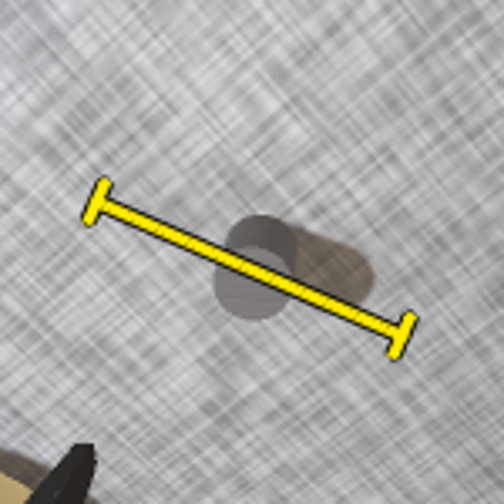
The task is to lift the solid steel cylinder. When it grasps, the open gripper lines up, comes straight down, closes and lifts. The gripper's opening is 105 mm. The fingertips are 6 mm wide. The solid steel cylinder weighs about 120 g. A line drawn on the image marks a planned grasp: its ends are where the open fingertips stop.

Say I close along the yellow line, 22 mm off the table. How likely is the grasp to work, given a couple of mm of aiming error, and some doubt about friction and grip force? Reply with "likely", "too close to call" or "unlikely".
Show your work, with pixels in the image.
Open fingertips: (96, 201) and (401, 335)
Way in: clear.
The fingers overlap it by 9 mm from their tips.
Width at the pads: 23 mm
Once gripped, the pads press on it head-on.
Weight: about 120 g
Center of mass: (257, 266), 1 mm horizontally from the middle of where it's gripped
The pads can hold that.
Answer: likely
